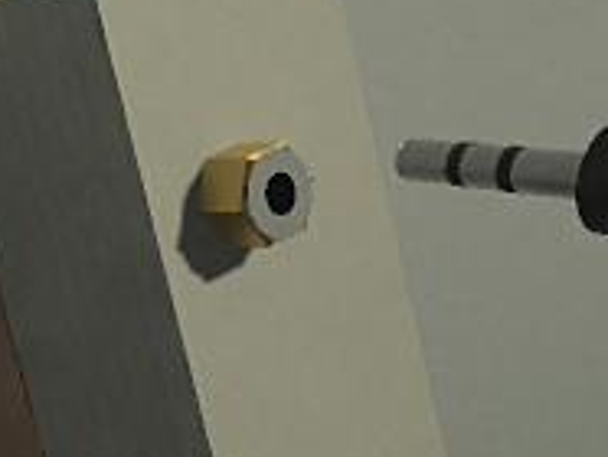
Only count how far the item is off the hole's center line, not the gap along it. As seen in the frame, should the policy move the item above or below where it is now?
Below

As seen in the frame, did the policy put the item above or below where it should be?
Above

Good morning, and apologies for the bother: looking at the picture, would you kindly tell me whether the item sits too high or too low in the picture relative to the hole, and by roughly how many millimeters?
Too high, by 2.7 mm

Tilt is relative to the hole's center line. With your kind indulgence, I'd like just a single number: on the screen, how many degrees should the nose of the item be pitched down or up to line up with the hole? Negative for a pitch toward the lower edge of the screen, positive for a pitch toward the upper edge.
-8°

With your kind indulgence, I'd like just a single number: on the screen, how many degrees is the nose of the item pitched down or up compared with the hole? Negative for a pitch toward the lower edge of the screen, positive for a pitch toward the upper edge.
+8°

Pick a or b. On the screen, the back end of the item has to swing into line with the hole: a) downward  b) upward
b
